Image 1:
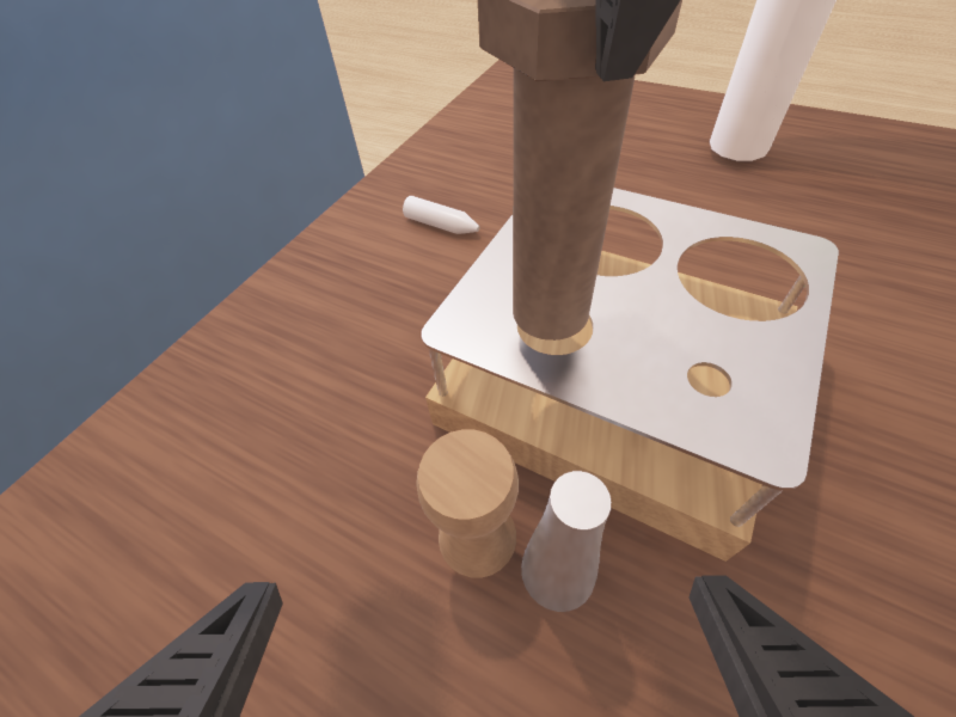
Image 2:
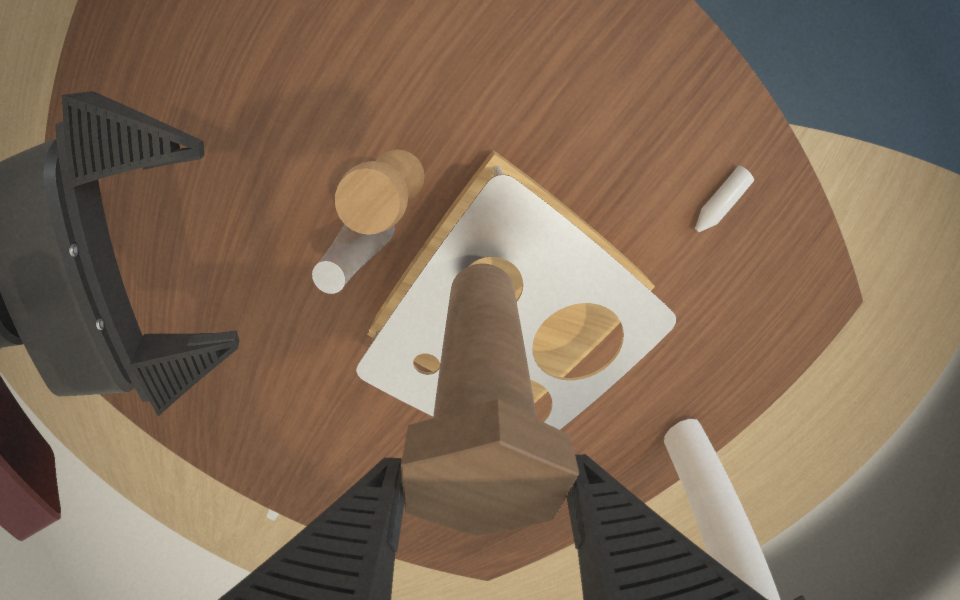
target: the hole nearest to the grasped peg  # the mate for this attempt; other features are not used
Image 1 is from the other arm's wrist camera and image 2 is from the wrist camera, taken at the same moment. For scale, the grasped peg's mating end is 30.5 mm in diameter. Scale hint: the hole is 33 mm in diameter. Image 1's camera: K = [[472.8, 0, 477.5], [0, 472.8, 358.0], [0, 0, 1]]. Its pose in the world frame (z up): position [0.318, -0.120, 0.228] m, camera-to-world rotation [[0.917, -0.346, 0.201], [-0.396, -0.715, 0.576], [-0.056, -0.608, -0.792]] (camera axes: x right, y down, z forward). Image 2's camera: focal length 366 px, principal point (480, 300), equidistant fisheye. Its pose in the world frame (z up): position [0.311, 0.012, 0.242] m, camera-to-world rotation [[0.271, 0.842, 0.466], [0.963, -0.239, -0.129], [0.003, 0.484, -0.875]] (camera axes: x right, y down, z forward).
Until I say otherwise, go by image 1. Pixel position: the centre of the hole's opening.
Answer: (554, 324)

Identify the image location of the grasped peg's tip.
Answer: (550, 311)

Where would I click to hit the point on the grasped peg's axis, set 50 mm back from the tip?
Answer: (560, 203)

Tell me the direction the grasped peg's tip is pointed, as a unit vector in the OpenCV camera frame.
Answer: [0.06, 0.61, 0.79]

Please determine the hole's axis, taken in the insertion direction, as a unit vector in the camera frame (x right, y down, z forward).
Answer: [0.06, 0.61, 0.79]

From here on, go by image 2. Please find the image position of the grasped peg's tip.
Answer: (482, 292)

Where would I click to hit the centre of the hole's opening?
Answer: (491, 286)

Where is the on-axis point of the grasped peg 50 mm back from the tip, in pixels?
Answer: (483, 357)

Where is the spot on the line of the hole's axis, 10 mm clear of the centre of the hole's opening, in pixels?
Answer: (492, 295)

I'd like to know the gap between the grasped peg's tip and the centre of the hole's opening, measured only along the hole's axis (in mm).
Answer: 15 mm

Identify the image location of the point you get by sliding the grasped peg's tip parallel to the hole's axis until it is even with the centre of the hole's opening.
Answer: (482, 279)

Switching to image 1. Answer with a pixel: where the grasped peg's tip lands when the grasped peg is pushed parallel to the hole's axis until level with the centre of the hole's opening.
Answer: (548, 334)

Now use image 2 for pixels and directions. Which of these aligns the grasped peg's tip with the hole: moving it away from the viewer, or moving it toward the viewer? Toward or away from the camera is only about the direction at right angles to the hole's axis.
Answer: Away

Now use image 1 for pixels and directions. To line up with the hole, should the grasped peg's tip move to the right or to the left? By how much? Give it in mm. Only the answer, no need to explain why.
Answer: Right, 2 mm

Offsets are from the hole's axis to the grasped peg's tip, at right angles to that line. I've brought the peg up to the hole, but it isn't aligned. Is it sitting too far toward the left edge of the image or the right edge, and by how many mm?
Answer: The left edge, 2 mm
